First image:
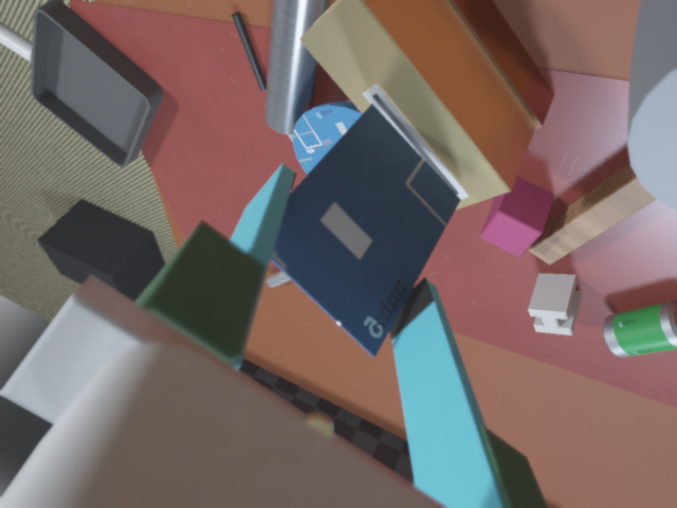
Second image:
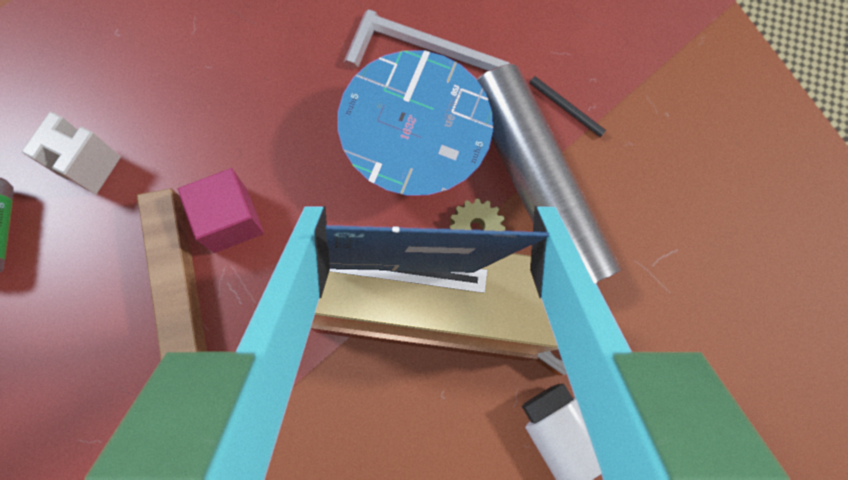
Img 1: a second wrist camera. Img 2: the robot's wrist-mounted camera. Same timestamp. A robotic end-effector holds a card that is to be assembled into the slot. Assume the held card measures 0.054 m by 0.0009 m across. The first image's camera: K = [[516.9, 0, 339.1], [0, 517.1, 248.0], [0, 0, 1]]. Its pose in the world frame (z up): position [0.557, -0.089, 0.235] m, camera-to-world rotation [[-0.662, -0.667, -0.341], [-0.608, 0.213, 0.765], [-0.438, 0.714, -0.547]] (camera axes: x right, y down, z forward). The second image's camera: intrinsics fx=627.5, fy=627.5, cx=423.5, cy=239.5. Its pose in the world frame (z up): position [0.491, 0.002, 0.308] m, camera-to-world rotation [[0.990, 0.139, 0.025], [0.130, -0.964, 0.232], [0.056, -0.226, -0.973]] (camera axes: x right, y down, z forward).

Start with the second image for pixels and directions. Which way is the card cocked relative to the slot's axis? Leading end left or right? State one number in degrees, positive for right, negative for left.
-5
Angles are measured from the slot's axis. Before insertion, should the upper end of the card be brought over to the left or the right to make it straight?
left
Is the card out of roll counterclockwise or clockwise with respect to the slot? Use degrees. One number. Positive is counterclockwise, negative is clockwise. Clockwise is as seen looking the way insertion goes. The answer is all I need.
7
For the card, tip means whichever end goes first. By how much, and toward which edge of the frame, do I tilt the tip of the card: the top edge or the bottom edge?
4° toward the bottom edge
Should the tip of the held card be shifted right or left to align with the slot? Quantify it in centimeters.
0.1 cm right
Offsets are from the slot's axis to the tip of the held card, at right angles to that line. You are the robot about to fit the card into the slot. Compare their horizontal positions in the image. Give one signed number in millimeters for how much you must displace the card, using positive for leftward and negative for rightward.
-1 mm
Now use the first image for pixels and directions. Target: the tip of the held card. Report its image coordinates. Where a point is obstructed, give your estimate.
(417, 152)
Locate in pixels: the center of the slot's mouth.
(417, 146)
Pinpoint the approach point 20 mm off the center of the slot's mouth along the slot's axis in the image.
(399, 178)
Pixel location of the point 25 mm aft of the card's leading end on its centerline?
(392, 187)
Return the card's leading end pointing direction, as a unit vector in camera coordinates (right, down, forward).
[0.46, -0.64, 0.62]
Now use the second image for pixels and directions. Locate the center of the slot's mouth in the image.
(405, 270)
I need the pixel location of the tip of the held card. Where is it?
(402, 270)
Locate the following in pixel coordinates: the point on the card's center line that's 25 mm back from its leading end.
(410, 261)
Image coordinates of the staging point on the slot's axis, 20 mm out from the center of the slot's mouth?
(406, 259)
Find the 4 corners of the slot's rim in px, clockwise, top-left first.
(332, 256), (478, 276), (477, 283), (330, 263)
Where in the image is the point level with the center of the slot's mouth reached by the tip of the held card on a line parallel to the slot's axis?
(402, 271)
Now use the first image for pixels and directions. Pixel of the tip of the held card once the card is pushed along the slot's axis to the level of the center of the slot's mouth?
(420, 147)
